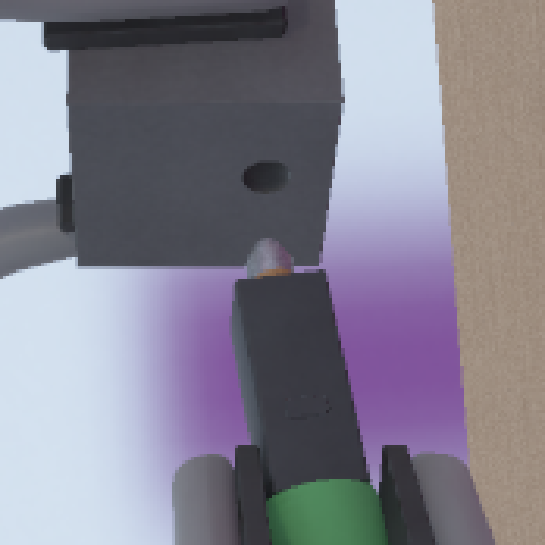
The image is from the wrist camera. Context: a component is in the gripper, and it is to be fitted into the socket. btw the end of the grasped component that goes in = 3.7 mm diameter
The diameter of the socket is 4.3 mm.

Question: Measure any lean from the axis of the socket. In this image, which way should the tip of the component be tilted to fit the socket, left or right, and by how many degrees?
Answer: Right, 7 degrees
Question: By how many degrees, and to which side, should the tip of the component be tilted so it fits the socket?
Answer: 7° to the right
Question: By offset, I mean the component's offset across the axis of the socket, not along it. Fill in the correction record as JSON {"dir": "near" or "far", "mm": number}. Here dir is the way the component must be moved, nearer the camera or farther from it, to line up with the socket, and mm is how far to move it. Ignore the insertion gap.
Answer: {"dir": "far", "mm": 6.6}
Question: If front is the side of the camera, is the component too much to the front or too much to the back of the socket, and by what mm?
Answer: Too much to the front, 6.6 mm.
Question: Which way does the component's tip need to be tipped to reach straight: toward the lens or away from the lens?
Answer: Away from the lens, by 6°.
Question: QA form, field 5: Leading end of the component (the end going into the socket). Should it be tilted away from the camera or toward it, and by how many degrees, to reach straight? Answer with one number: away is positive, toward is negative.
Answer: 6°
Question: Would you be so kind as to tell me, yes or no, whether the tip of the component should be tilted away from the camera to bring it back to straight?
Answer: Yes
